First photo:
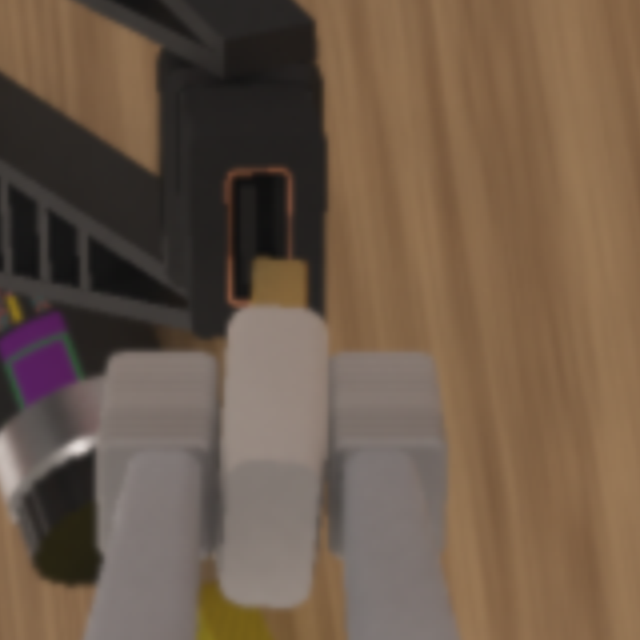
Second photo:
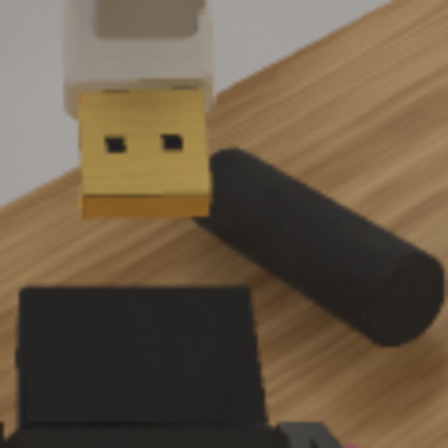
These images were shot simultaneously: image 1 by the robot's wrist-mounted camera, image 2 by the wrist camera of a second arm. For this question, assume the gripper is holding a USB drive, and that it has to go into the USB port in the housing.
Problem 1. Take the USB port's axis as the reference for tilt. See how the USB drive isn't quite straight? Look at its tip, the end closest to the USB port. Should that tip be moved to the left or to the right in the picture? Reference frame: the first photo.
Left

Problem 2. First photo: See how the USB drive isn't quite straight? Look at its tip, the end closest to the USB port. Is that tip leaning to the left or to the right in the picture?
Right

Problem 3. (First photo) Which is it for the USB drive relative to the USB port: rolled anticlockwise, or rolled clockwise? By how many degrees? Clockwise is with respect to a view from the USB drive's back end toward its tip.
Clockwise, 3.8 deg

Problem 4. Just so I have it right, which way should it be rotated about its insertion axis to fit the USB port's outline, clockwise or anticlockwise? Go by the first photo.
Anticlockwise

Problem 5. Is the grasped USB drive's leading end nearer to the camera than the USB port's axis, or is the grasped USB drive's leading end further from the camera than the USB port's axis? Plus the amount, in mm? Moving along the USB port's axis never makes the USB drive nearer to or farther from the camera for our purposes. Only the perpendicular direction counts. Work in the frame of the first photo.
Further, 2 mm

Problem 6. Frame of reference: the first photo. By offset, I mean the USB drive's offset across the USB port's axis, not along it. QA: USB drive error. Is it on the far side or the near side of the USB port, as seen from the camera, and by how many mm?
Far side, 2 mm

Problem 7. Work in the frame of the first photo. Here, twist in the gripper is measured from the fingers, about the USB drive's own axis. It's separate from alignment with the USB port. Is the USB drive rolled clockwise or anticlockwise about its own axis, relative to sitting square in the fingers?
Clockwise
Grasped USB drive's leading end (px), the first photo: x=275, y=321
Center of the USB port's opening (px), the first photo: x=259, y=237
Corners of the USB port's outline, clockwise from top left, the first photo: x=230, y=173, x=287, y=171, x=287, y=300, x=231, y=302
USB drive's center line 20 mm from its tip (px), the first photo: x=272, y=431
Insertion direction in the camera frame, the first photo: [-0.10, -0.44, 0.89]
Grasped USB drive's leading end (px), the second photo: x=145, y=207
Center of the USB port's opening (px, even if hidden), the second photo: x=129, y=323
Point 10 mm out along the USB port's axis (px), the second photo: x=121, y=231
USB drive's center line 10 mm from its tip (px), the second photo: x=140, y=118
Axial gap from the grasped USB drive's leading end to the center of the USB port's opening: 13 mm
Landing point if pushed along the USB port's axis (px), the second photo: x=156, y=324
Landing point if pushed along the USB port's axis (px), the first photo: x=260, y=262

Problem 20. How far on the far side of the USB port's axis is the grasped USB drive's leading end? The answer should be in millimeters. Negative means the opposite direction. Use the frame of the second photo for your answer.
0
